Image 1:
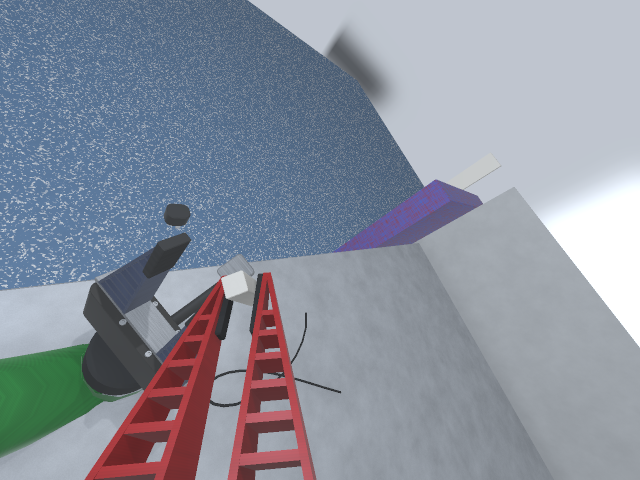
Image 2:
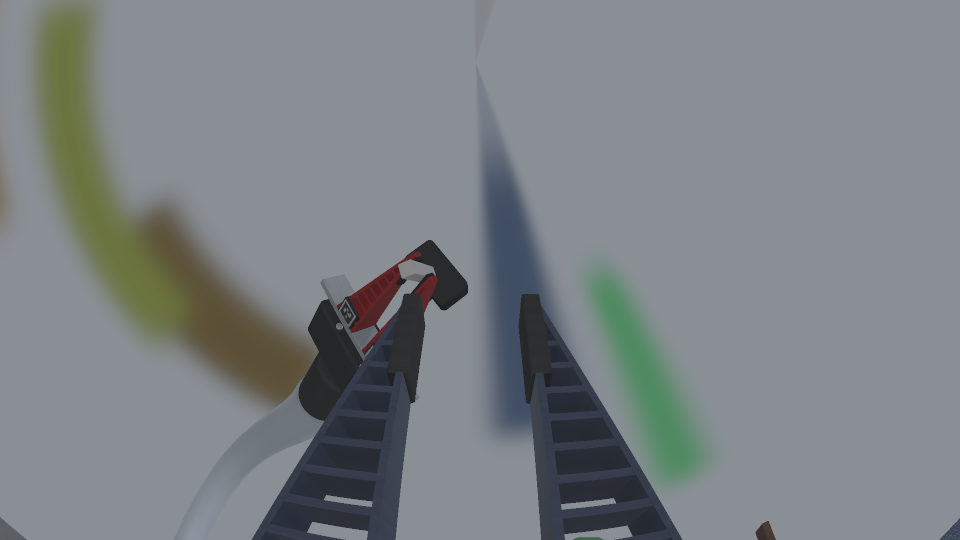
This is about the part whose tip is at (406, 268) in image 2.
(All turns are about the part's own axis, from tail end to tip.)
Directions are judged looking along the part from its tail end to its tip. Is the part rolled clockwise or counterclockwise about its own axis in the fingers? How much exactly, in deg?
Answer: 17 deg counterclockwise
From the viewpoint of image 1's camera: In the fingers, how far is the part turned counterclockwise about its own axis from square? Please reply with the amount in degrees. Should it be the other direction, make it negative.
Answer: 17
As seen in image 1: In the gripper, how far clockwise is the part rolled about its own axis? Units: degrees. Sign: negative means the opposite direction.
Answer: -17
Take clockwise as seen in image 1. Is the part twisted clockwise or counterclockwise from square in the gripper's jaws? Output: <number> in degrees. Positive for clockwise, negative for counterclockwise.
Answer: -17
